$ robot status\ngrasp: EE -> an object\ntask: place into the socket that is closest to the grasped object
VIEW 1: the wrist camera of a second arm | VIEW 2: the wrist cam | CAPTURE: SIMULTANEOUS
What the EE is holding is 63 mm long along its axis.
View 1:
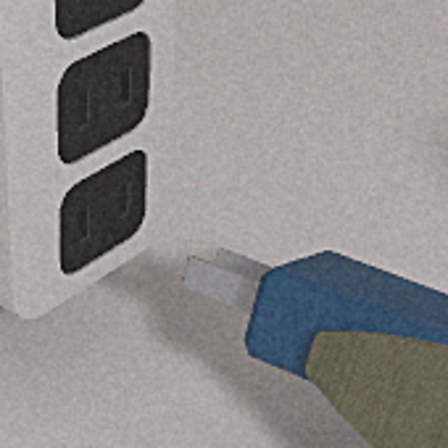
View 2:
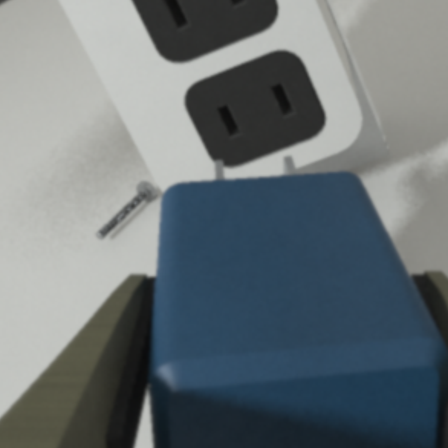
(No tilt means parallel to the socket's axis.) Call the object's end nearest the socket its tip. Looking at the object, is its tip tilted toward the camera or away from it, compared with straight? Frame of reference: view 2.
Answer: away
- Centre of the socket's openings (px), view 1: (104, 212)
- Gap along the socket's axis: 26.0 mm
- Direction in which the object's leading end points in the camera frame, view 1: [-0.86, -0.36, 0.36]

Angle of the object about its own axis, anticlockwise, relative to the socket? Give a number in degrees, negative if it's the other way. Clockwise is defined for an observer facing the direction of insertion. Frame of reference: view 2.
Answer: -21.9
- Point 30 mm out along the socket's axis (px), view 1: (217, 268)
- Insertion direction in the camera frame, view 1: [-0.79, -0.42, 0.45]

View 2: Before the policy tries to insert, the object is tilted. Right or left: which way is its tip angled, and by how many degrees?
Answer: Left, 6.7 degrees
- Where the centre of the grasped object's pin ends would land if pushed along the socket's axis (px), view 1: (104, 217)
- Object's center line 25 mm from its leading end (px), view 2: (267, 243)

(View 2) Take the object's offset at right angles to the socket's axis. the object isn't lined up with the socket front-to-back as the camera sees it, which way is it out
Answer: back, away from the camera

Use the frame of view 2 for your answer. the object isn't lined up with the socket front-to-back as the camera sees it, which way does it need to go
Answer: forward, toward the camera
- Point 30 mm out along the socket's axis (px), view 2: (250, 177)
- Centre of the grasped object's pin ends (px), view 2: (253, 173)
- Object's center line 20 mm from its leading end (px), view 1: (288, 300)
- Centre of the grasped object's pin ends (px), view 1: (201, 266)
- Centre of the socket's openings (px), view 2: (255, 110)
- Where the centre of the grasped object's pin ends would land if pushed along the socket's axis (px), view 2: (257, 116)

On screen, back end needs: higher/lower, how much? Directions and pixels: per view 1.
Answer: Lower, 4.7°

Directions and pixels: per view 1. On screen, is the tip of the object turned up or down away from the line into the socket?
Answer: down

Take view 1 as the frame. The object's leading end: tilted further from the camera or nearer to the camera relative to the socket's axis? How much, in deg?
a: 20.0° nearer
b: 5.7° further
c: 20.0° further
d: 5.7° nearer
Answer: d
